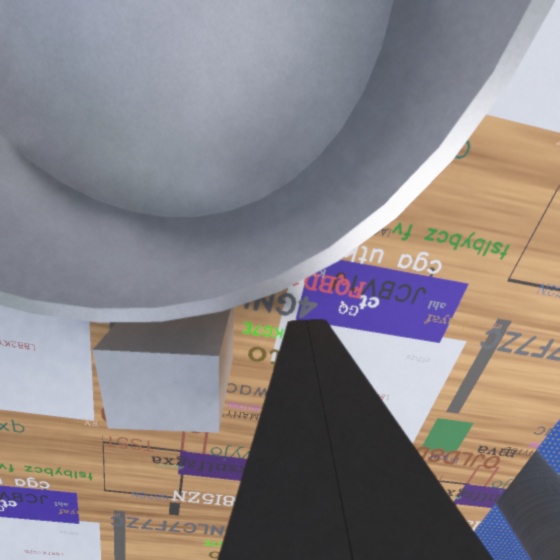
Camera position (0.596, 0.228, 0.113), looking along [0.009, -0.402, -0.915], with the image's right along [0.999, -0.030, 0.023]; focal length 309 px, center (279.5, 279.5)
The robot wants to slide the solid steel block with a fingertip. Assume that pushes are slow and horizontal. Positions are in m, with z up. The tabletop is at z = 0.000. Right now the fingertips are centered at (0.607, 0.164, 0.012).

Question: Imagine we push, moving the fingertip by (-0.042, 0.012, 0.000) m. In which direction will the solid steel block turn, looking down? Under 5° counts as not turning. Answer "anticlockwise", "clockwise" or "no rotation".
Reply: anticlockwise
